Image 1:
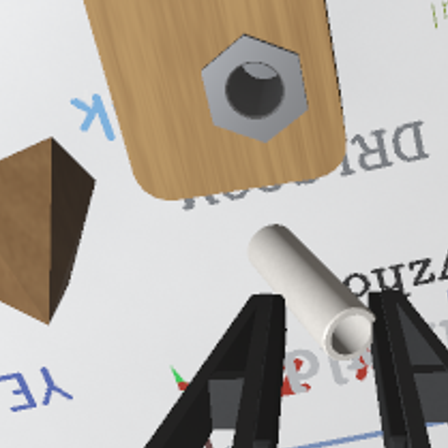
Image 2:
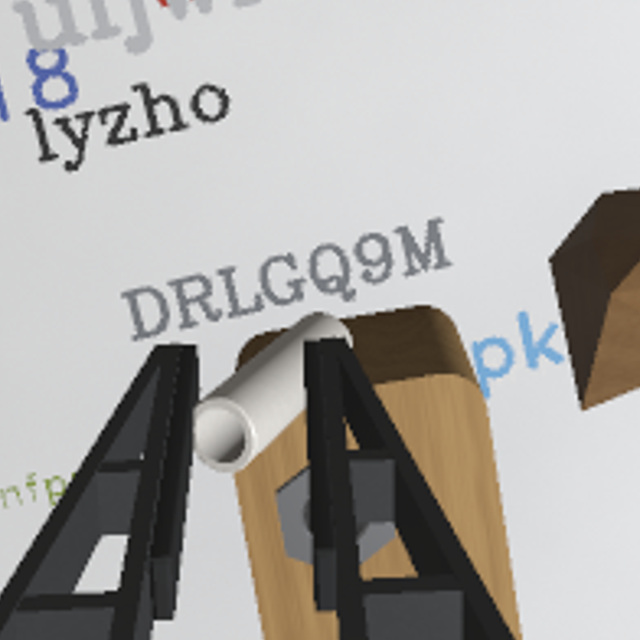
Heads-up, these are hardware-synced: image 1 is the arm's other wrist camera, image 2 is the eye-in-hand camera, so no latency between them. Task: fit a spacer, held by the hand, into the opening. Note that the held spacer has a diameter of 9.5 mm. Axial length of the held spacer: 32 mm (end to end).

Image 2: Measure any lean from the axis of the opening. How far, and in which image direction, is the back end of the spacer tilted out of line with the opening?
25° to the left
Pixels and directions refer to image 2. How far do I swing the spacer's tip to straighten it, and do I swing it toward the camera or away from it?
3°, toward the camera
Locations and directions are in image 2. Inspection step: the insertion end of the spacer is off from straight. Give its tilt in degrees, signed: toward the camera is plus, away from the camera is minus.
-3°
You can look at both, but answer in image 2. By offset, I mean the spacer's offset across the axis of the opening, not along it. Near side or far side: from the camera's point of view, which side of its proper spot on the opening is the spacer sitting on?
Near side
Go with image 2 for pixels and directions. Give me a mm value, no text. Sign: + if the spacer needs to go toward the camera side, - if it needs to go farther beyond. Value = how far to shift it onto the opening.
-29.0
